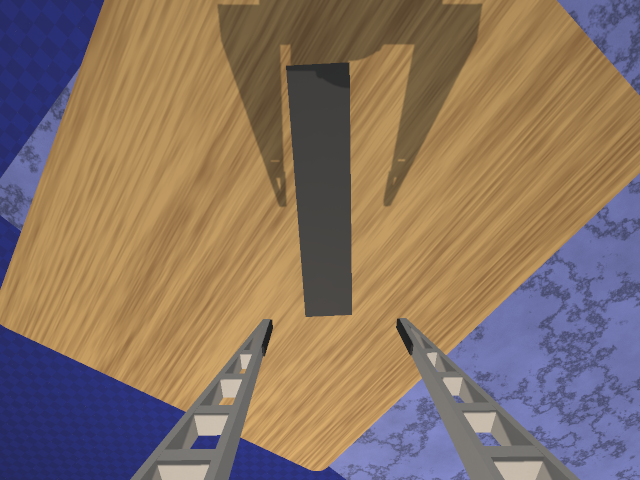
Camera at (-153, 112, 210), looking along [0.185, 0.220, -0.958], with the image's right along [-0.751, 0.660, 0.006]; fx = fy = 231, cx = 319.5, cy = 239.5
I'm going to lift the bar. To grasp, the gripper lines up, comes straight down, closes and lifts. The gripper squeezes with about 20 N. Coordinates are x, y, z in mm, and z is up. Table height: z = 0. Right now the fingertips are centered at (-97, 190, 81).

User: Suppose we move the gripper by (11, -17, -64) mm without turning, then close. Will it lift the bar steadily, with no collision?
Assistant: Yes.

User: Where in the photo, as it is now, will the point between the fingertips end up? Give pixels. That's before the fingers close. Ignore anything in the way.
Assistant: (309, 273)

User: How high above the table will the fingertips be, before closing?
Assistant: 16 mm
